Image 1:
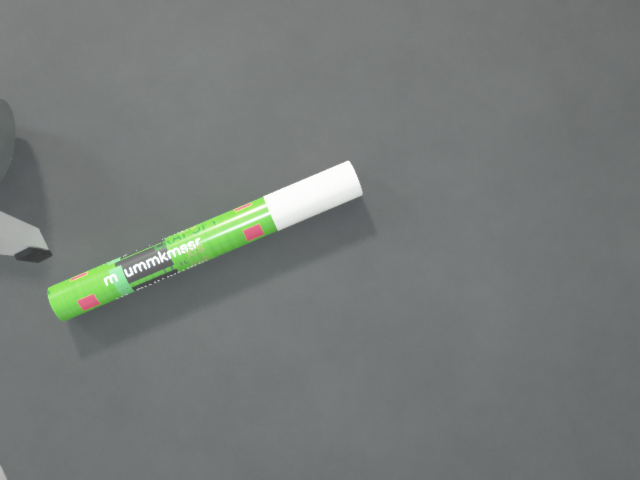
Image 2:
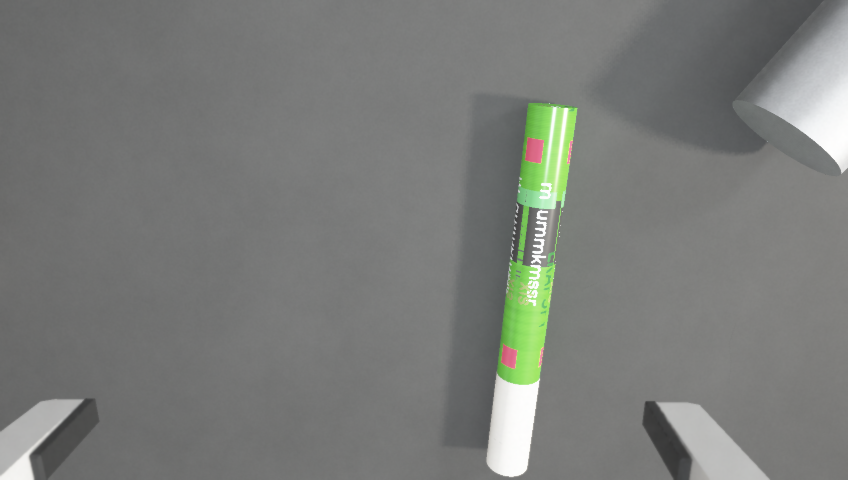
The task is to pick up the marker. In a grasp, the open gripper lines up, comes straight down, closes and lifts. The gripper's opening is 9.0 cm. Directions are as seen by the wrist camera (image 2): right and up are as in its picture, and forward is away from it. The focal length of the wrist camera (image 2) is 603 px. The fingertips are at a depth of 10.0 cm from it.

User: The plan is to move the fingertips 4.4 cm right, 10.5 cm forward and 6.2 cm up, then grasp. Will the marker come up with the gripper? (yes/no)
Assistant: yes
